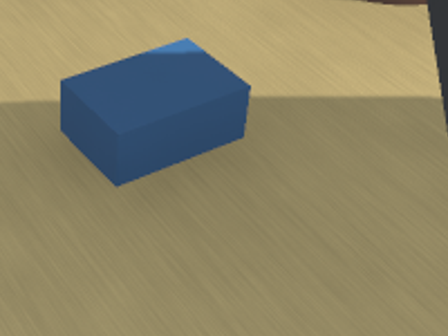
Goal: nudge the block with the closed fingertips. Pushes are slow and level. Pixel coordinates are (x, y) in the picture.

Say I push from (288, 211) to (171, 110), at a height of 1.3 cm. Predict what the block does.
It slides along with almost no turn.
